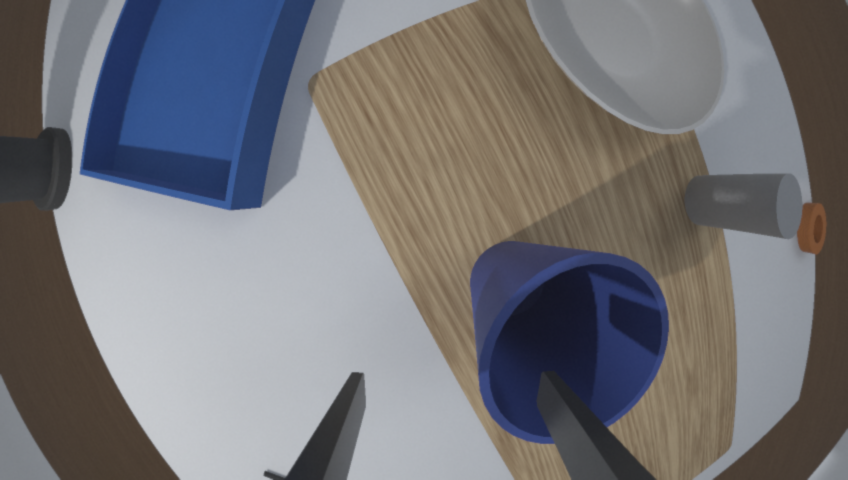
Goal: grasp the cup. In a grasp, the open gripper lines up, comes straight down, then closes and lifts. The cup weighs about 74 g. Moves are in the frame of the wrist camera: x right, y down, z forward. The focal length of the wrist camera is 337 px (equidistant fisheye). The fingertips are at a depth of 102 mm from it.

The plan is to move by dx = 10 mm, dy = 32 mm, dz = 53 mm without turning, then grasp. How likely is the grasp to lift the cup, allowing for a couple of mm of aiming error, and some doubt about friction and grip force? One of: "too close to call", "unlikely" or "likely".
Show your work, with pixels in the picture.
Open fingertips: (406, 402) and (520, 400)
Their height above the table: 64 mm
Way in: clear.
Between the pads: nothing. They close 4 mm to the side of it.
Answer: unlikely

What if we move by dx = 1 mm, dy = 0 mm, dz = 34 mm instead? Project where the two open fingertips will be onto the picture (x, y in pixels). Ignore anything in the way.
(381, 355) and (516, 355)

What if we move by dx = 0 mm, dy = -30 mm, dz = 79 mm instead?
(388, 273) and (494, 275)

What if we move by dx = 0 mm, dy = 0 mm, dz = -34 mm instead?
(342, 445) and (579, 438)

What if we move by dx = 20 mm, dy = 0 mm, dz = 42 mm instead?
(424, 349) and (549, 346)

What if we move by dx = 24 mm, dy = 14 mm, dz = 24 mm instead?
(436, 394) and (571, 387)

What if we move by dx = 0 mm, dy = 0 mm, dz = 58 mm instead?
(384, 338) and (501, 339)

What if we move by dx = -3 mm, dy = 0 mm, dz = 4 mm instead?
(359, 383) and (528, 383)
